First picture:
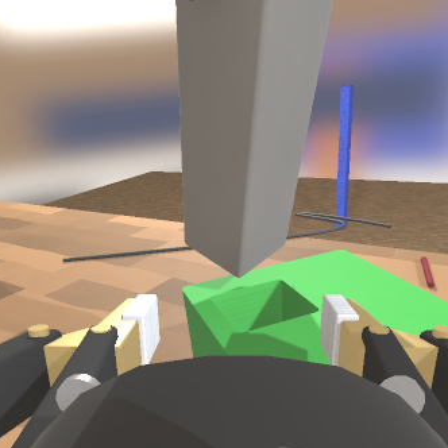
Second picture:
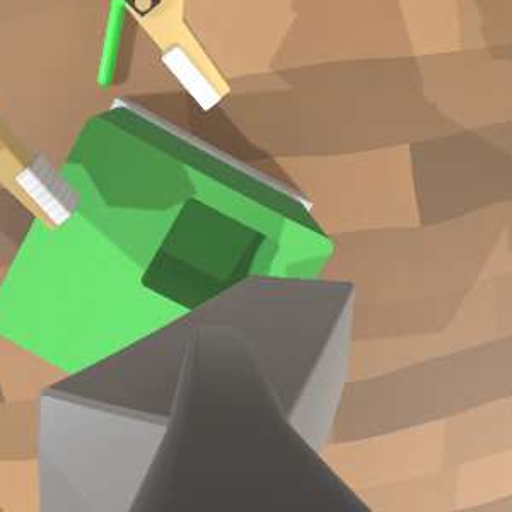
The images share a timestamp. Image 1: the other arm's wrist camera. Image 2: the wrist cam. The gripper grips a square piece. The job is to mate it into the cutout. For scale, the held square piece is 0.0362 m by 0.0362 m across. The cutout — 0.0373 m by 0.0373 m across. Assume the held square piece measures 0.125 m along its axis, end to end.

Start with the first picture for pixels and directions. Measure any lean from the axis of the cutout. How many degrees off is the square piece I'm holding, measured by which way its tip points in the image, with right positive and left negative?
-8°

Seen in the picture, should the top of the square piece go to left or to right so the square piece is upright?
left

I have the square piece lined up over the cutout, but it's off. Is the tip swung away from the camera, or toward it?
Away from the camera.

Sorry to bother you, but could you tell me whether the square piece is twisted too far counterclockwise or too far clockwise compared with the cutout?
Counterclockwise

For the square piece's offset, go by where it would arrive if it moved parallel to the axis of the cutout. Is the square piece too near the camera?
No

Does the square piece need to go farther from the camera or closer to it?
Closer to the camera, by 33 mm.

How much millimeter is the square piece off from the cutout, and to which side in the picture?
10 mm to the left

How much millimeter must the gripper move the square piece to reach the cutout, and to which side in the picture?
10 mm to the right
